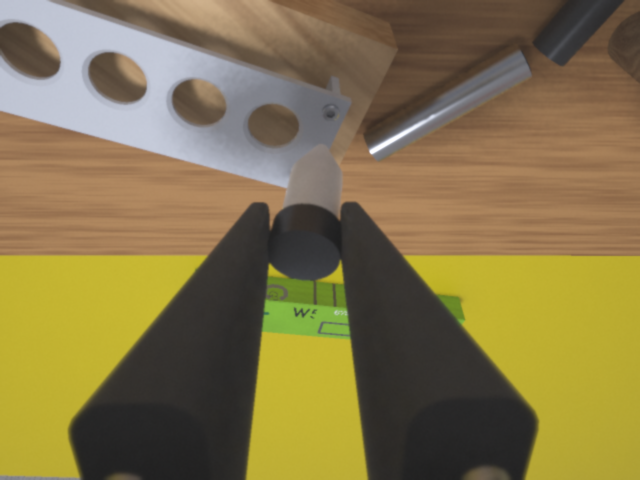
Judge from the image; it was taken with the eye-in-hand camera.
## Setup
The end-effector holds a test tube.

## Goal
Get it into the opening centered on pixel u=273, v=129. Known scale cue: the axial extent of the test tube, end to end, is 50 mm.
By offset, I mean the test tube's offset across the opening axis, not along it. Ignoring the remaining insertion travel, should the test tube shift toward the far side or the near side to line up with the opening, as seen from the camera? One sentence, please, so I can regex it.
It should shift toward the near side.
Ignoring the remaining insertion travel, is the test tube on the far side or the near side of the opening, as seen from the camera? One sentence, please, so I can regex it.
It is on the far side.
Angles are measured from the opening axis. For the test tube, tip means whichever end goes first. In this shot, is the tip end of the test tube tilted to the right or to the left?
It's tilted to the right.
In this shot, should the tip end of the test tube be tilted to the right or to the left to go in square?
It should be tilted to the left.
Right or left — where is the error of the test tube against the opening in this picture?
Right
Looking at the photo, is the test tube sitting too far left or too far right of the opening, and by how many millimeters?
Too far right, 17.0 mm
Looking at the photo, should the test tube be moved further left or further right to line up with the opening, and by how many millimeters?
Further left, 17.0 mm
